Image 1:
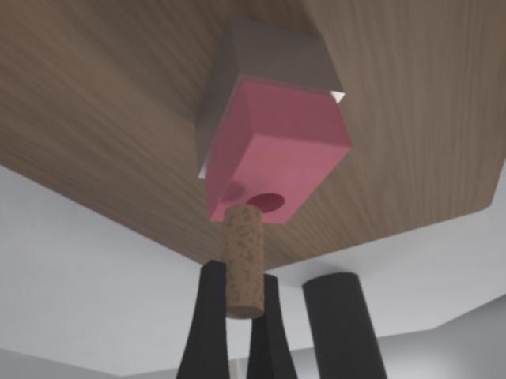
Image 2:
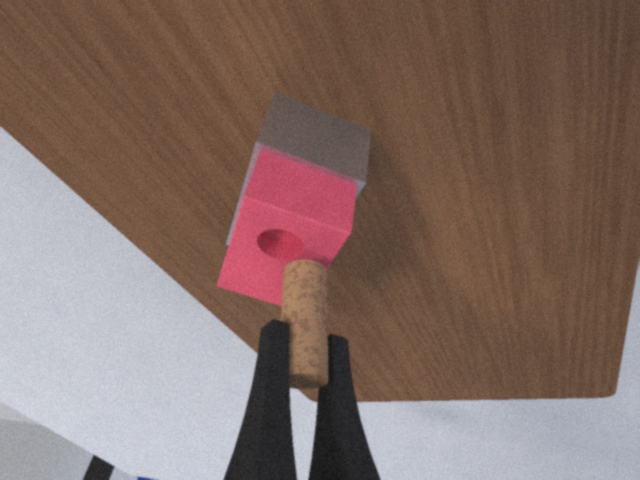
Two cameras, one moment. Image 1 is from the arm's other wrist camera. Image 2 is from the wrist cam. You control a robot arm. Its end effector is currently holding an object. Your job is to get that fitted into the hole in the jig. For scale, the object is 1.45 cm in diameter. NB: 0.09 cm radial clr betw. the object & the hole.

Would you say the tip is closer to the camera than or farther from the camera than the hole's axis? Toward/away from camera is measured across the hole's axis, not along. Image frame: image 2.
farther

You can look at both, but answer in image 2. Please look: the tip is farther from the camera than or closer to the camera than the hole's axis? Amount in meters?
farther, 0.0031 m

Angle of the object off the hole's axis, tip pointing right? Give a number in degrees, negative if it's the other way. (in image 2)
-8

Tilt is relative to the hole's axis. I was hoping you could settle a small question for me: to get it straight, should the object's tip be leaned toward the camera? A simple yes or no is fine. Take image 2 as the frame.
No

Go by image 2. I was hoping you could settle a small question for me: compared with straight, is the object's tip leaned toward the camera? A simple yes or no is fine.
Yes
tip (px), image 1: (243,214)
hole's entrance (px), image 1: (264,203)
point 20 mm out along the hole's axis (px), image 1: (273,250)
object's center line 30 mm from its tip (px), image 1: (241,292)
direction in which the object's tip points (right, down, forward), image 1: [0.00, -0.81, 0.59]
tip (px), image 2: (305,271)
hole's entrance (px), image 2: (280,245)
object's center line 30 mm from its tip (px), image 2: (303,359)
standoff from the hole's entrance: 0.0062 m
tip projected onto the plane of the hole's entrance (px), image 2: (308,257)
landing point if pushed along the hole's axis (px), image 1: (241,200)
